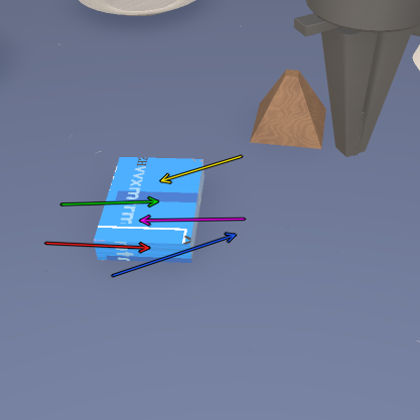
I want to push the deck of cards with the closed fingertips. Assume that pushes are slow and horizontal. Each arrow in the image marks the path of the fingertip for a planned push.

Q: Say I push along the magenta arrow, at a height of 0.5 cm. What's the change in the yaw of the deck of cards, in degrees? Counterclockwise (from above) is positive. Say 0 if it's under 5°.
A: -30
